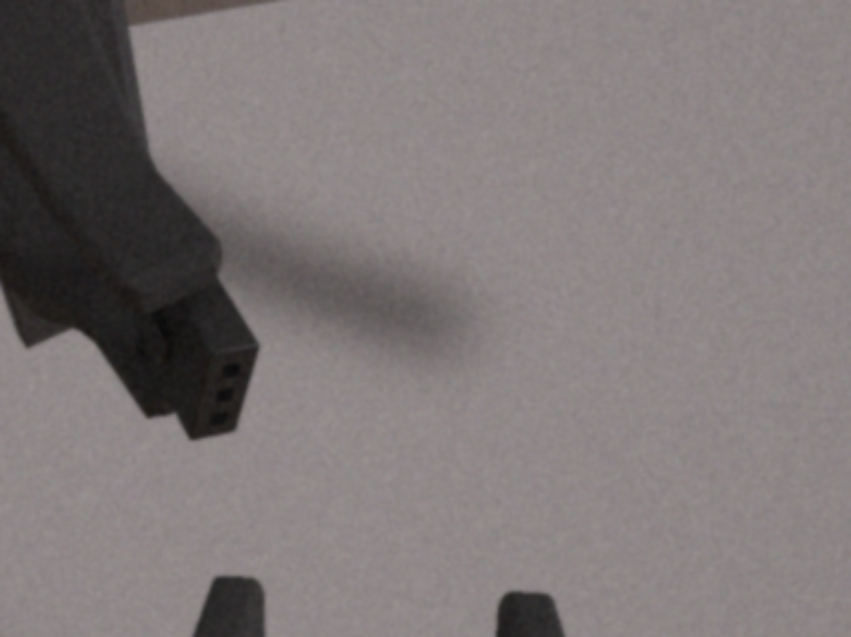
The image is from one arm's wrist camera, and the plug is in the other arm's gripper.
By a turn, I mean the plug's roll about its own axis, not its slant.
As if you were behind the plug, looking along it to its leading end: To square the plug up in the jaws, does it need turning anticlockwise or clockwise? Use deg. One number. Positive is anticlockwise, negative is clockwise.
-16

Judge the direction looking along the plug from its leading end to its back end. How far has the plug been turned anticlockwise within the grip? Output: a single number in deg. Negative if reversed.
-16
